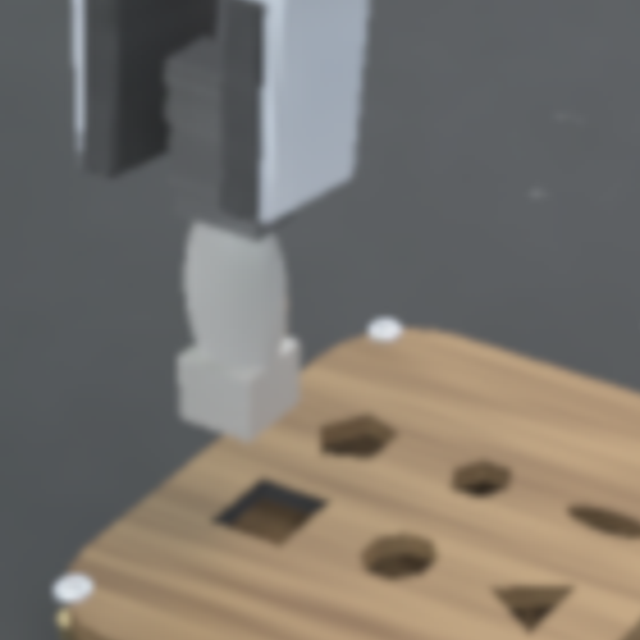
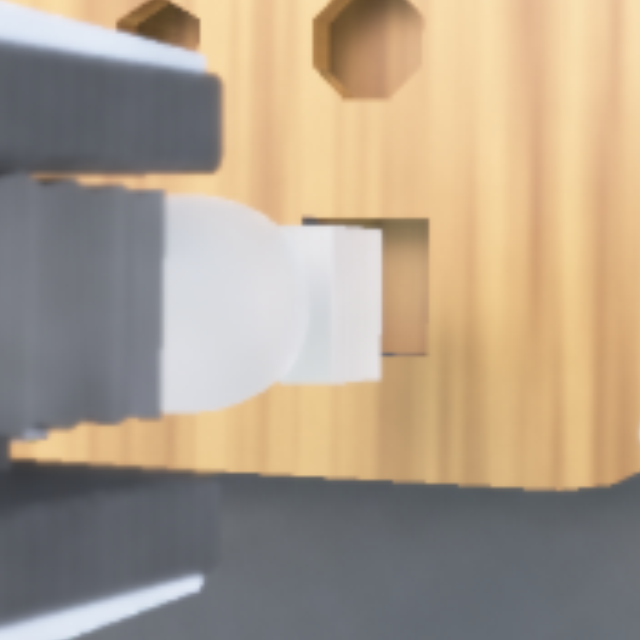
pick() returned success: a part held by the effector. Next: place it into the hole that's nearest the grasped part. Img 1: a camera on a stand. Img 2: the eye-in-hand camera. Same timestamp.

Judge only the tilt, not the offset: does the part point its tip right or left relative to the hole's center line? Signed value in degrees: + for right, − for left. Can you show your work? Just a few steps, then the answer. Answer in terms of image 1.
Tip at (241, 411)
30 mm back along its center line: (234, 236)
If it were straight, that would be at (228, 236)
The difference has a component of 5.8 px right
At about 7.38 px/mm, that's 5.8 / 7.38 = 0.8 mm
Its rear end leans asin(0.8 / 30) = 2° that way, so its tip points left
Answer: -2
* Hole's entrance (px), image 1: (270, 511)
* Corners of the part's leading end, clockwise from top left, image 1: (184, 418), (232, 380), (297, 403), (249, 442)
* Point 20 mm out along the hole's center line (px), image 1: (263, 401)
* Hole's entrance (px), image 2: (363, 286)
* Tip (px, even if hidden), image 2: (316, 303)
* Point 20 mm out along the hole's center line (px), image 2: (274, 289)
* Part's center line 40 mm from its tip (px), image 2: (51, 303)
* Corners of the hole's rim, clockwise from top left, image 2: (301, 217), (429, 218), (427, 357), (299, 353)
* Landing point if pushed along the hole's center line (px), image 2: (402, 298)
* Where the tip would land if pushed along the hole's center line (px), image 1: (249, 523)

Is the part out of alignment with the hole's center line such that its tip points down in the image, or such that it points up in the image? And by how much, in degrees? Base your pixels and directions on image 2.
Down, 1 degree
